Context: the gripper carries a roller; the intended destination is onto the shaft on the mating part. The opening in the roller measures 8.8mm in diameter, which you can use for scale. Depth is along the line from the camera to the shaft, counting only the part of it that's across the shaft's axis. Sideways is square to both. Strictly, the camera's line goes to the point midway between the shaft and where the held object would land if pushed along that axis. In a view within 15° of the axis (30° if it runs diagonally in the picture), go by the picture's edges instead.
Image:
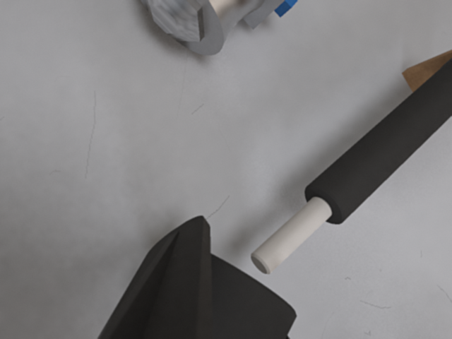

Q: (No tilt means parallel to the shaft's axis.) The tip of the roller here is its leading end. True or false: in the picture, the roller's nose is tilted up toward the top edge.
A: True
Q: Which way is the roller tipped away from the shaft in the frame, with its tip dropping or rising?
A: rising
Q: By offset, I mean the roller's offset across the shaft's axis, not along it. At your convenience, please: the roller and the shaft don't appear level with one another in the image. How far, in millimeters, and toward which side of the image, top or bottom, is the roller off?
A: Toward the top, 1.6 mm
